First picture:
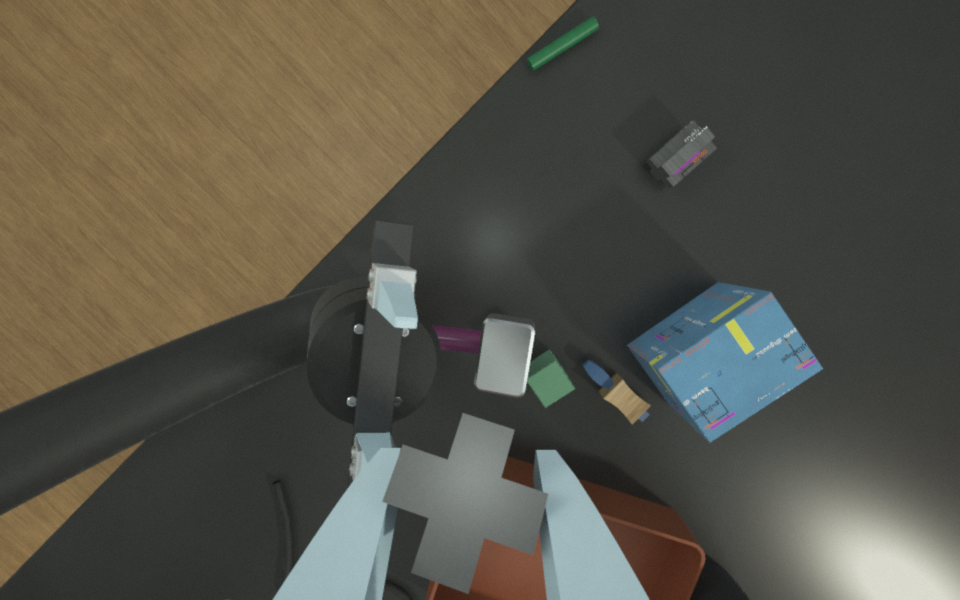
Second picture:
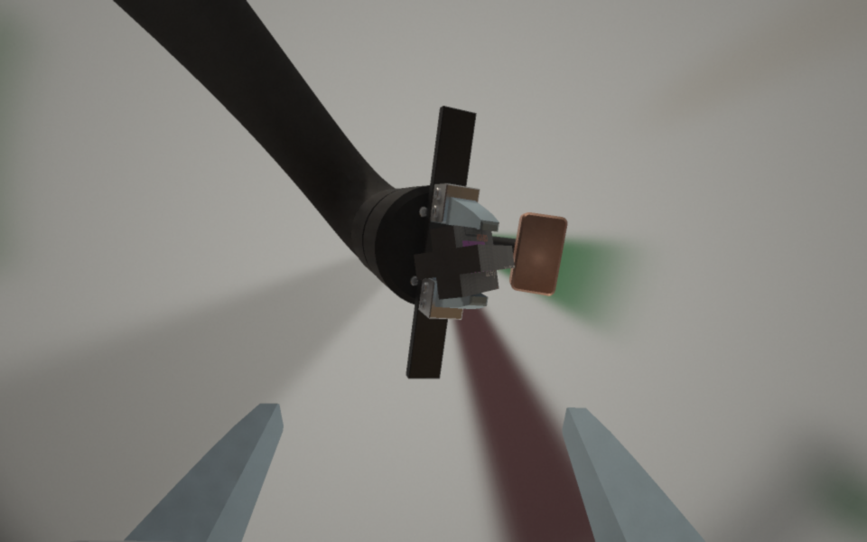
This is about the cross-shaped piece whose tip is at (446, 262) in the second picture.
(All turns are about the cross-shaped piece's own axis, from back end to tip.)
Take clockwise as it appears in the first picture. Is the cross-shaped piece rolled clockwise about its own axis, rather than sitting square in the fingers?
yes
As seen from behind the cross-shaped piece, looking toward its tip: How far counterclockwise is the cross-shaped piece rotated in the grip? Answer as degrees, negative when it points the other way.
-17
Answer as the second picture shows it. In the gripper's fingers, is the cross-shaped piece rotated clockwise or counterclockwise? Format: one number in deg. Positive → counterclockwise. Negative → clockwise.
17
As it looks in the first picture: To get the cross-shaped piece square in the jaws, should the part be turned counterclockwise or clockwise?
counterclockwise
